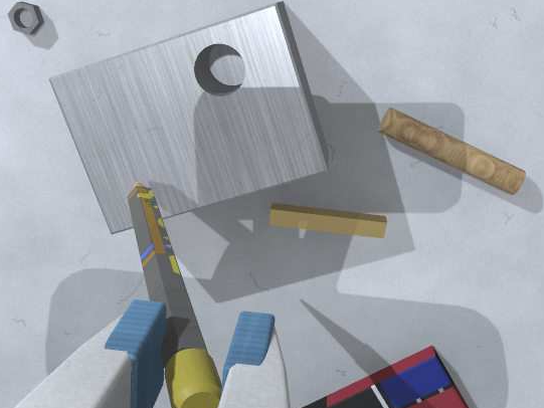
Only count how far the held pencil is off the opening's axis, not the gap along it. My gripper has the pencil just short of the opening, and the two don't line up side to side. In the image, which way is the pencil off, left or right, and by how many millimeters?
Left, 23.7 mm

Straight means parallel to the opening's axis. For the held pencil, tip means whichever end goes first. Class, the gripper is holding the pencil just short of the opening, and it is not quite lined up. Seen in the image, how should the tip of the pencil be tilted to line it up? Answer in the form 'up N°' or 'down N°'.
down 1.6°

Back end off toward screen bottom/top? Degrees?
Toward screen bottom, 1.6°

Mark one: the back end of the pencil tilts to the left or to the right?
right

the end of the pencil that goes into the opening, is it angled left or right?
left

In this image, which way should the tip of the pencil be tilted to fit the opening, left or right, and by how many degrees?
Right, 18.6 degrees

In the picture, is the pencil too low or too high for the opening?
It's too low in the picture.
